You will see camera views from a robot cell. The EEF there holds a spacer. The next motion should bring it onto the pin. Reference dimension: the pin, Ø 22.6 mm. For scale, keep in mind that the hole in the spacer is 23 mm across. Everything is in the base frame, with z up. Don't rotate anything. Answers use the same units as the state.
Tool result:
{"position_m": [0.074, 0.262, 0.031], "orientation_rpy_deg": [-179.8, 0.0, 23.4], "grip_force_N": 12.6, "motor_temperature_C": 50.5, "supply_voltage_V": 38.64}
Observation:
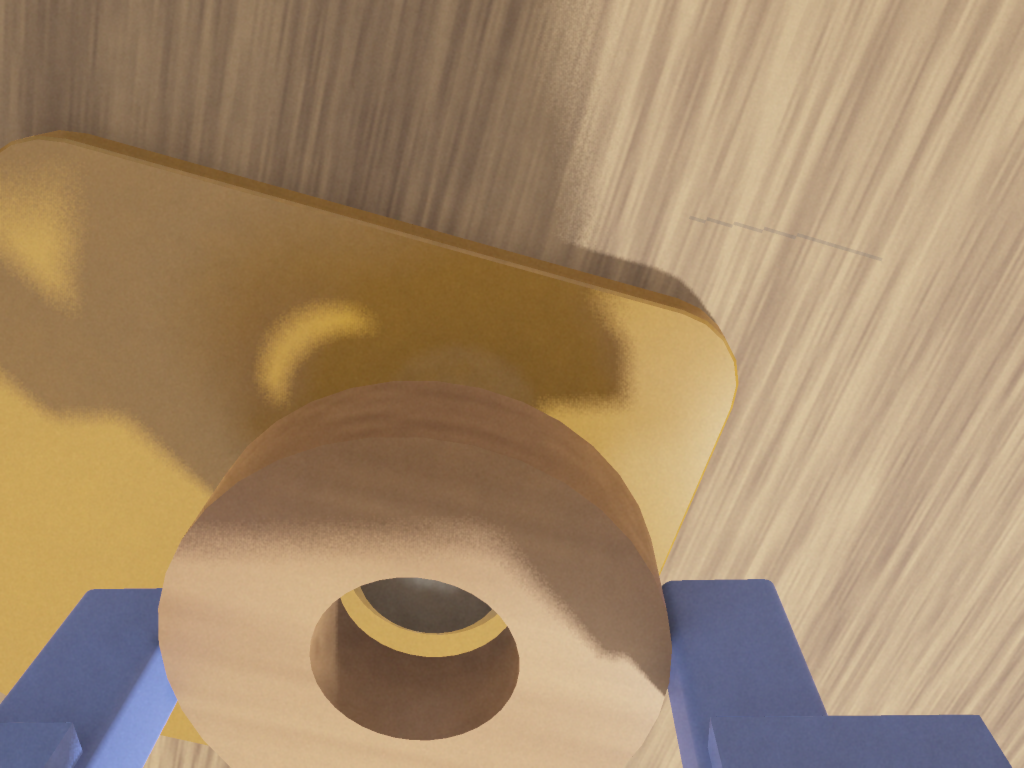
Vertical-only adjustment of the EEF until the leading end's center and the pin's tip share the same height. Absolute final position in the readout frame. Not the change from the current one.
[0.074, 0.262, 0.029]
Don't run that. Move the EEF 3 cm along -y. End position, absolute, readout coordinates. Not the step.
[0.074, 0.232, 0.031]
